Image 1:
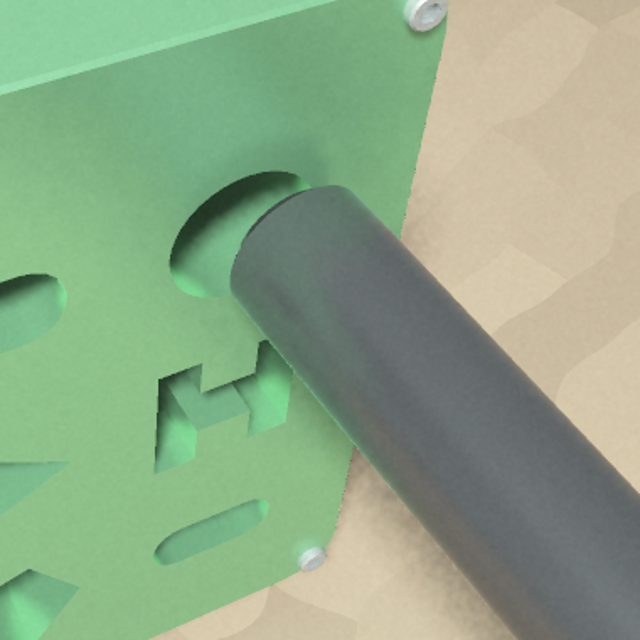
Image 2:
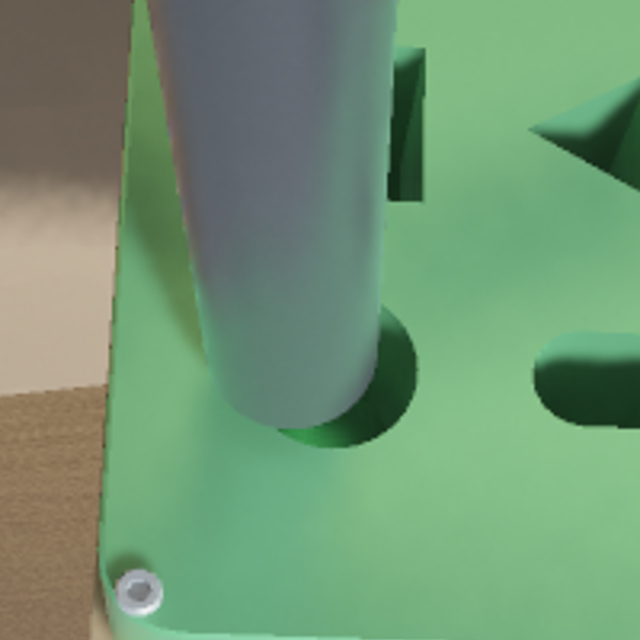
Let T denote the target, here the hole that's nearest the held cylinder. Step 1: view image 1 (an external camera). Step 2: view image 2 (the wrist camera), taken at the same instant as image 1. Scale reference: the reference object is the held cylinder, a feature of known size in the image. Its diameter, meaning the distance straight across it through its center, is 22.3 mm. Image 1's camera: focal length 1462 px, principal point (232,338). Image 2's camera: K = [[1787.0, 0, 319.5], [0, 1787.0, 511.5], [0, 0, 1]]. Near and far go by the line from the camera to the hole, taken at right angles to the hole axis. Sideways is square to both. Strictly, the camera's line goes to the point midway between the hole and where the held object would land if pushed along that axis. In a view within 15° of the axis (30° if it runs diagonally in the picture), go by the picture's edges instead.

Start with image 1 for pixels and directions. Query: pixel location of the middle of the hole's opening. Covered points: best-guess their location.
(243,236)
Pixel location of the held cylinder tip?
(289,240)
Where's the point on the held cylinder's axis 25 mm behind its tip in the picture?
(395,361)
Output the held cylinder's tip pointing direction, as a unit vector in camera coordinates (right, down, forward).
[-0.54, -0.66, 0.52]
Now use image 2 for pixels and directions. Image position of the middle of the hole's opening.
(331,367)
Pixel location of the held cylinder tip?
(292,355)
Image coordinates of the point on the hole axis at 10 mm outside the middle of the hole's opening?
(336,335)
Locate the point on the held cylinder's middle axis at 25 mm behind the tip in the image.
(287,268)
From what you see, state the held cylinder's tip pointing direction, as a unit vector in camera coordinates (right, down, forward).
[0.01, 0.33, 0.95]
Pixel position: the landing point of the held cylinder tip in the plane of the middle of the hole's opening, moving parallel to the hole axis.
(290,366)
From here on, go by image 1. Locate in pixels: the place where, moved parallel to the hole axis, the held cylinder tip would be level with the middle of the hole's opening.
(276,224)
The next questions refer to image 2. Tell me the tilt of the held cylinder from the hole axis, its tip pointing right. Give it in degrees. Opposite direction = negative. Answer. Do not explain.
4
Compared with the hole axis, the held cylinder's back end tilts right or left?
left
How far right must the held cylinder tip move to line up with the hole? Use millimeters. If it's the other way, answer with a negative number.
5
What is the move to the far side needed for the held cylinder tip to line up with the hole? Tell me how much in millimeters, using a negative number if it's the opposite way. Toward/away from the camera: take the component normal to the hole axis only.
1
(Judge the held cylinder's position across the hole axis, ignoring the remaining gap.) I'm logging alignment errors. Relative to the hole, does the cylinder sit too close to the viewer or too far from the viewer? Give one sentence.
It sits too close to the viewer.
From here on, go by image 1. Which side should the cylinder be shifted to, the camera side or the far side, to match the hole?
The camera side, 3 mm.
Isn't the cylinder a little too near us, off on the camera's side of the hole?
No
